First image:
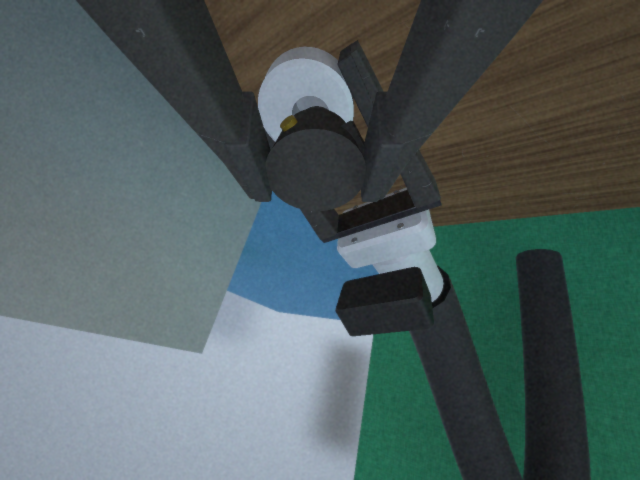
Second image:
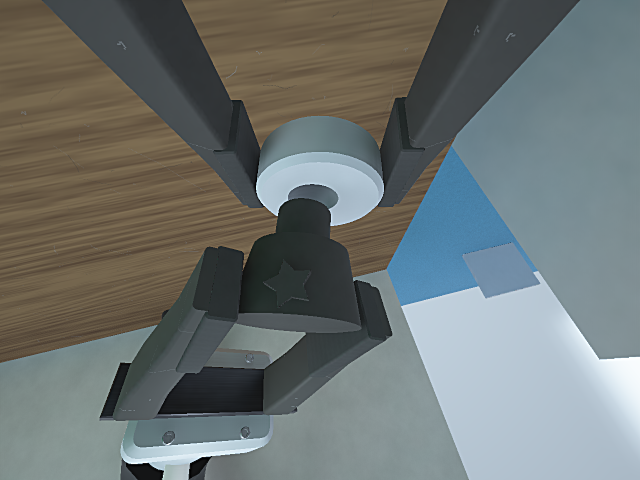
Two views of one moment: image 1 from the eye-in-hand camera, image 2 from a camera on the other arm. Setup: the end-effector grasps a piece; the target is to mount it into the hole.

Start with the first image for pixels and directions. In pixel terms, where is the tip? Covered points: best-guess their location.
(317, 124)

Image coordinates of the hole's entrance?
(310, 115)

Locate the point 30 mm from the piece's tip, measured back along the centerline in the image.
(316, 162)

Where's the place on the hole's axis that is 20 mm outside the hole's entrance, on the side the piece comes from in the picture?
(306, 138)

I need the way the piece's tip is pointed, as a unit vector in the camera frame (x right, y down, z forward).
[0.01, -0.79, 0.61]

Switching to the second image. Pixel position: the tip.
(305, 212)

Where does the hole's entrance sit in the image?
(313, 199)

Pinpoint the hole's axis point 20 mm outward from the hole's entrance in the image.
(312, 248)

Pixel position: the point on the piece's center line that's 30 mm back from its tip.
(296, 295)

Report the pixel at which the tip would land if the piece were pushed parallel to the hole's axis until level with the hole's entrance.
(305, 195)

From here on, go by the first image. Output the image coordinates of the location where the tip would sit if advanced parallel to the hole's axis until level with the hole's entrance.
(318, 117)

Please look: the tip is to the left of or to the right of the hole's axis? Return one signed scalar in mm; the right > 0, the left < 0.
3.7

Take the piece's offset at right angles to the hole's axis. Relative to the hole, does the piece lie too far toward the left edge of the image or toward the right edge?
It lies too far toward the right edge.

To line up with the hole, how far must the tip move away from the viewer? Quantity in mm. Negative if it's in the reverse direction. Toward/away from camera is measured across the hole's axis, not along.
0.0

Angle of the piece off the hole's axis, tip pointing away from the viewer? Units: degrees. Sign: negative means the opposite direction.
1

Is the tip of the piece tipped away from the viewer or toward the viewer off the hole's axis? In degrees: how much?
Away, 1°

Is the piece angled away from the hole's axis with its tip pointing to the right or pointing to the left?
Left

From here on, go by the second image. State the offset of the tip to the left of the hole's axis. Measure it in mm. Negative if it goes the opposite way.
2.8

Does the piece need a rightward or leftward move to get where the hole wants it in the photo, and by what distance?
Rightward, 2.8 mm

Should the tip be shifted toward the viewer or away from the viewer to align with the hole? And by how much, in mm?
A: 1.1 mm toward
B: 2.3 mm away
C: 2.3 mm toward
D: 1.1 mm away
B
